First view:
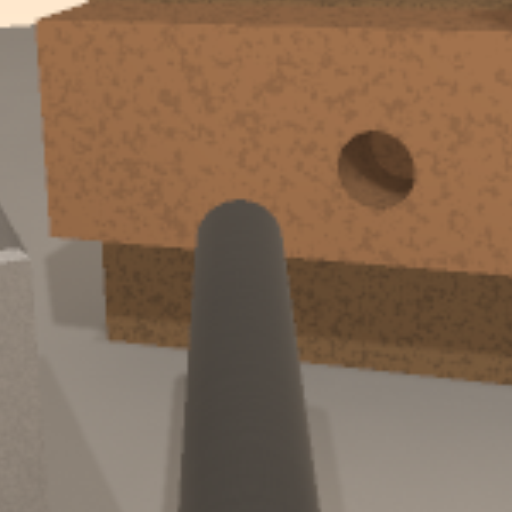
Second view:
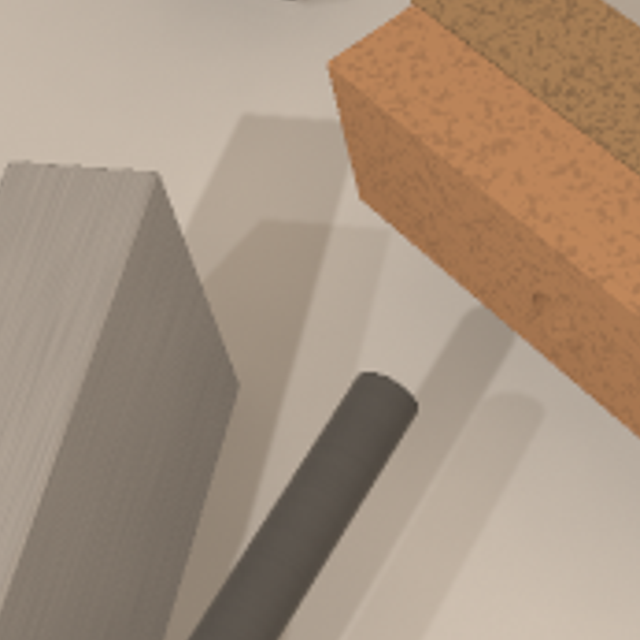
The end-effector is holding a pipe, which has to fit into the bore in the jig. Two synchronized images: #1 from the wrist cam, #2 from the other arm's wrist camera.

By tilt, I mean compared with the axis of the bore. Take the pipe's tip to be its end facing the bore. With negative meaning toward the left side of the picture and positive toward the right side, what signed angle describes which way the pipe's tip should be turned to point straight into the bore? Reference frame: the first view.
+22°

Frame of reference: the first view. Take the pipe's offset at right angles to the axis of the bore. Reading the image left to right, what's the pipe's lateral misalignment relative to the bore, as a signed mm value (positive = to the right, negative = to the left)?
-9.2 mm

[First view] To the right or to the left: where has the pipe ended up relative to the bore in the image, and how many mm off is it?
To the left, 9.2 mm

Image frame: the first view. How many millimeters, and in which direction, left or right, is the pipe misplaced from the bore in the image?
9.2 mm, left

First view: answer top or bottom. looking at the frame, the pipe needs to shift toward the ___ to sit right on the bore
top
